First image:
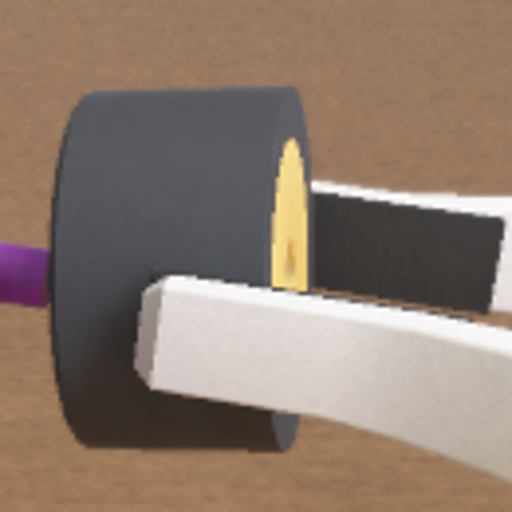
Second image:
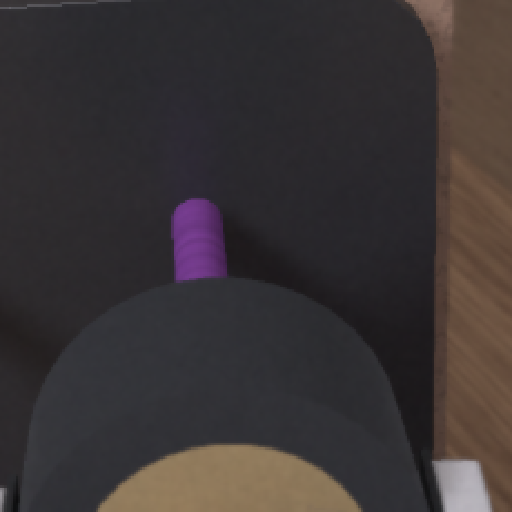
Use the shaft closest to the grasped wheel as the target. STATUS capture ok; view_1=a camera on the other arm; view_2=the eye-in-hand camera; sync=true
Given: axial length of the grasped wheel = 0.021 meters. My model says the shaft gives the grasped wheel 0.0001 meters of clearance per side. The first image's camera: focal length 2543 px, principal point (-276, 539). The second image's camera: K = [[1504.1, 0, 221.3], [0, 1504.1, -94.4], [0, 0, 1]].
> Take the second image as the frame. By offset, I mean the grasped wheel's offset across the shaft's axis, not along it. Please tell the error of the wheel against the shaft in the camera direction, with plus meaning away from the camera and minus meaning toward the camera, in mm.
-1 mm
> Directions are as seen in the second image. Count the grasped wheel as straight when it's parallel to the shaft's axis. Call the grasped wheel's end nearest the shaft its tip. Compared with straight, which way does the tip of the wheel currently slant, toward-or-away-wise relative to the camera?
Away from the camera
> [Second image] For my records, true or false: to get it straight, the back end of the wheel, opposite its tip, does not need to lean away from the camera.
False
